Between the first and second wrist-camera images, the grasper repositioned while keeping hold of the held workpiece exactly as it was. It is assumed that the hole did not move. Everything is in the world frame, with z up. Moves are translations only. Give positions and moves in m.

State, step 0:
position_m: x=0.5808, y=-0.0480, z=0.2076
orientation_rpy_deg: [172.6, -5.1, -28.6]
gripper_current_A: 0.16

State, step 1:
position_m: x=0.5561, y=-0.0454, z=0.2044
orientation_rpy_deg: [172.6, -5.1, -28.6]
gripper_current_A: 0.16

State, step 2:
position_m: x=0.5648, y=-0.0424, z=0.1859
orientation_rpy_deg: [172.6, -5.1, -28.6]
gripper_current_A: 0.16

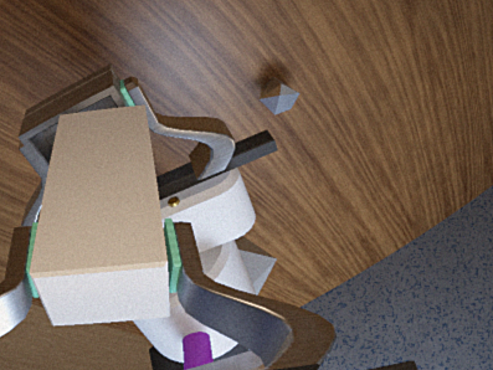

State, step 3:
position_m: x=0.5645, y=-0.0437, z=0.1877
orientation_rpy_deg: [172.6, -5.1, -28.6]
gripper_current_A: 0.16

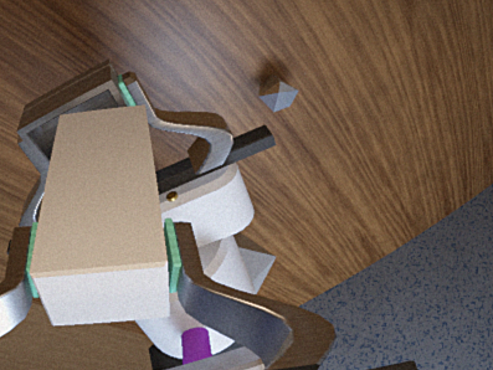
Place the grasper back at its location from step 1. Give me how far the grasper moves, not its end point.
x=-0.0084, y=-0.0017, z=0.0167
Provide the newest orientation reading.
[172.6, -5.1, -28.6]
